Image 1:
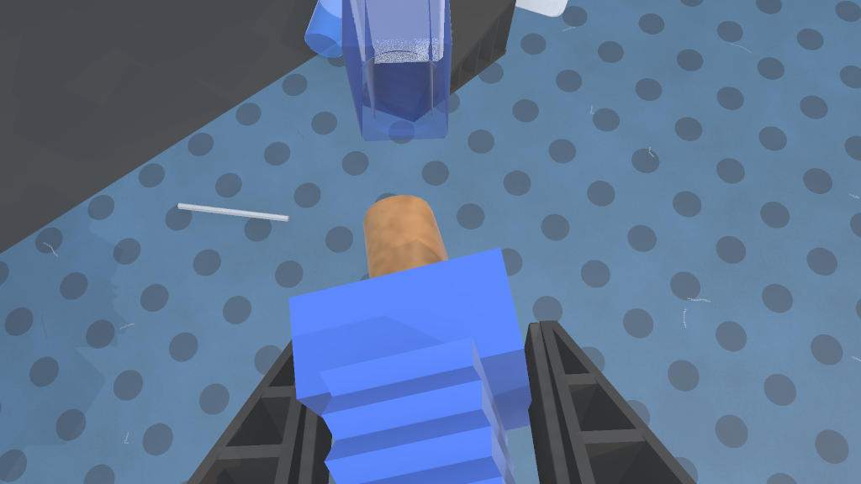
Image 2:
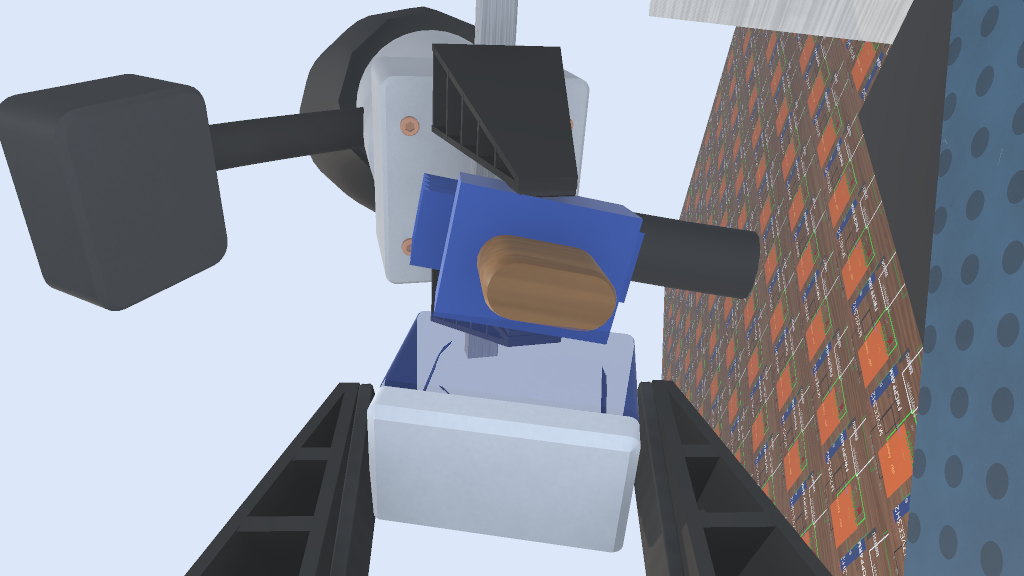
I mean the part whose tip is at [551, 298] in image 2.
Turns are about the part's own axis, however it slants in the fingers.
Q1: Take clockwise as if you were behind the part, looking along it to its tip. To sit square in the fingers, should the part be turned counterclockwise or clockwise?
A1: Clockwise
